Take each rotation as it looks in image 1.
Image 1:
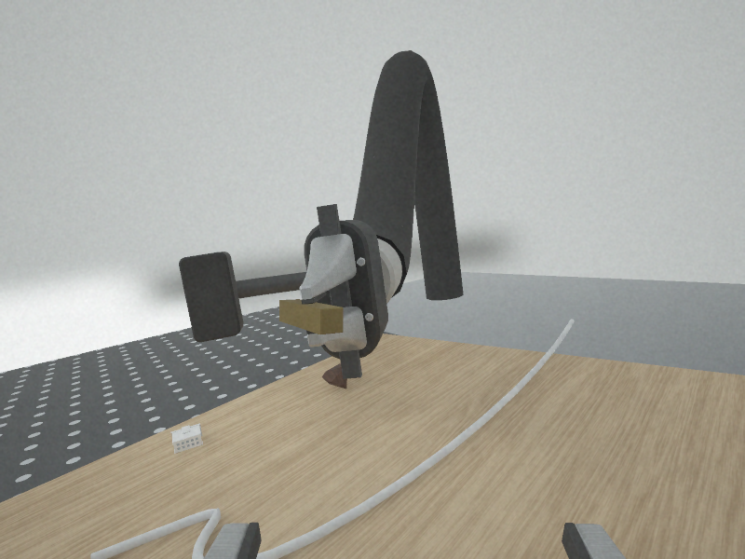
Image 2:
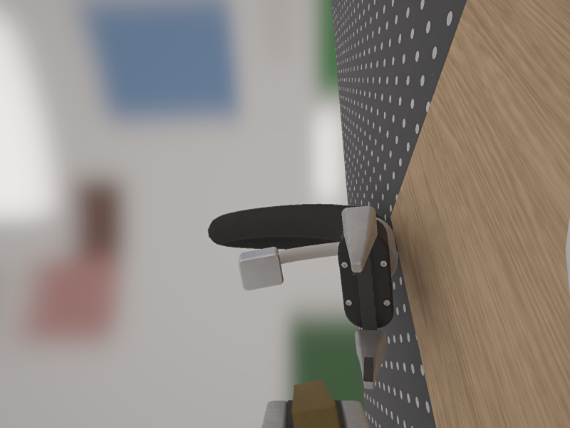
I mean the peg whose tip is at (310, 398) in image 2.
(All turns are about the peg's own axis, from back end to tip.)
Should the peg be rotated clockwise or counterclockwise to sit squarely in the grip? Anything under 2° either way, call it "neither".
counterclockwise
